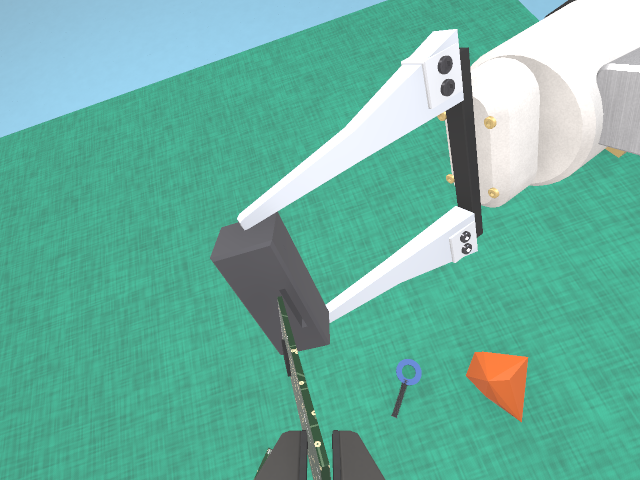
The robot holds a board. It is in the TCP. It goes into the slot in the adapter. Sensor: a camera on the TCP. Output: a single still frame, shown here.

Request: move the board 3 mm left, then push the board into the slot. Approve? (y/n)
No. That move goes the wrong way. Swing the board's tail end 11° left and 22° away from the camera, pivoting on its tip. Twist it 17° counterclockwise, as seen from its tail end. Shift the board 3 mm right. Then push it straight in.
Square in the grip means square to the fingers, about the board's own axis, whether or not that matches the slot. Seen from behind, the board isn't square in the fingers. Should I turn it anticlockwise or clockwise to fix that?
clockwise
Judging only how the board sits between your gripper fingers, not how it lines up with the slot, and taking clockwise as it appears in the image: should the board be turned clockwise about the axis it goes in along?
Yes
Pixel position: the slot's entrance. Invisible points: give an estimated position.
(293, 309)
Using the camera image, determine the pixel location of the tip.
(283, 323)
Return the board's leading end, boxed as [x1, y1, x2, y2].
[277, 295, 288, 350]
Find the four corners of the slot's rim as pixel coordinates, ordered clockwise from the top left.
(278, 290), (284, 288), (307, 326), (301, 327)
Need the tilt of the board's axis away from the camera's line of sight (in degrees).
32°
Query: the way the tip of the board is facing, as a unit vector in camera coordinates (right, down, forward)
[-0.23, -0.29, 0.93]
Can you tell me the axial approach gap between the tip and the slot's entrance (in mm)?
7 mm
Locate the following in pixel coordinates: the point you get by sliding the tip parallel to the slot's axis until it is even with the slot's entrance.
(284, 307)
